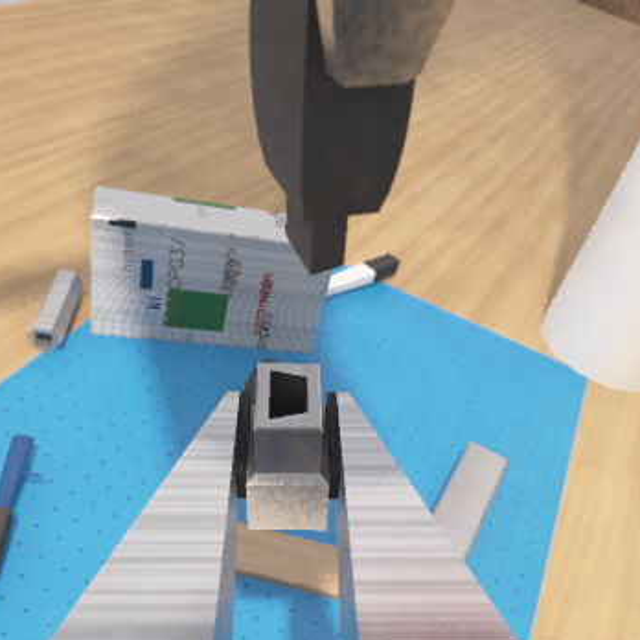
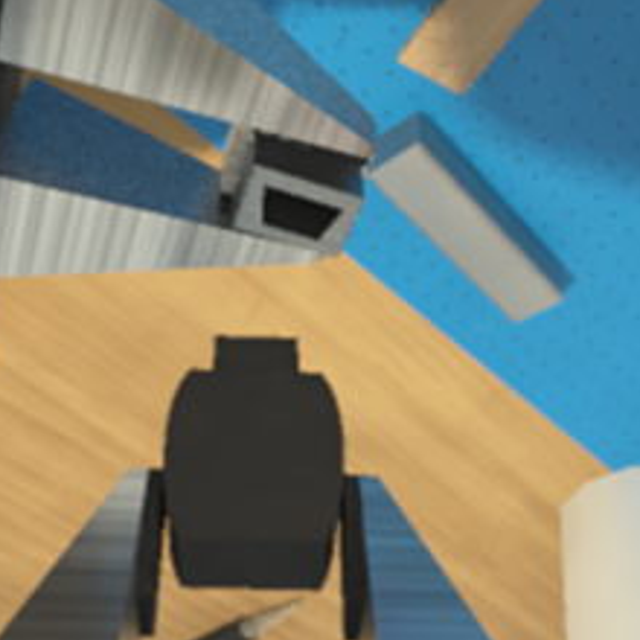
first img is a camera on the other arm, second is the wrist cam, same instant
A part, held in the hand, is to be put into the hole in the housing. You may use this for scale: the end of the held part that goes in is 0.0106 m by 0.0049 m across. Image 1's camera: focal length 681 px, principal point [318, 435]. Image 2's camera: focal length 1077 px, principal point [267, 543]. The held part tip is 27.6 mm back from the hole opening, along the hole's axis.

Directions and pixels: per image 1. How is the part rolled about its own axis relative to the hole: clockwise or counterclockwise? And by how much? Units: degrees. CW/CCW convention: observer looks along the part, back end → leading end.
17° counterclockwise

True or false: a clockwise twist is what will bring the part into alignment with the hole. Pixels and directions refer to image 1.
True

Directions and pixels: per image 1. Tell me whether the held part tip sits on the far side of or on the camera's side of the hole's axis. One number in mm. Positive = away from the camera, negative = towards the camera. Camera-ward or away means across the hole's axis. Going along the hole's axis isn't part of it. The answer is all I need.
-4.5

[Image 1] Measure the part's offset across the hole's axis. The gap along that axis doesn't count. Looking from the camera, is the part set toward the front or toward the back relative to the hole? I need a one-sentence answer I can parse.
It is set toward the front.

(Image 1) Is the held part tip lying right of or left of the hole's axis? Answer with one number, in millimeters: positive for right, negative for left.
+3.4

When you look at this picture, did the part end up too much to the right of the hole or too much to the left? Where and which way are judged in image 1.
right

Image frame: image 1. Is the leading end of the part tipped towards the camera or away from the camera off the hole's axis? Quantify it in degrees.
0°
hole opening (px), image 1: [288, 394]
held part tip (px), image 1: [315, 253]
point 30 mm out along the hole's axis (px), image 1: [289, 218]
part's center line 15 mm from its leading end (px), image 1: [321, 133]
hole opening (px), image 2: [297, 215]
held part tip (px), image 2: [256, 350]
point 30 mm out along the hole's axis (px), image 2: [298, 353]
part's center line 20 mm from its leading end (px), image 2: [253, 465]
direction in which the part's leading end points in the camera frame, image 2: [0.01, -0.78, 0.63]
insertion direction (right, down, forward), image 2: [0.01, -0.77, 0.64]
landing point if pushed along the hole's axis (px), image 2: [259, 225]
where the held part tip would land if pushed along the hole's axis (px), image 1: [309, 413]
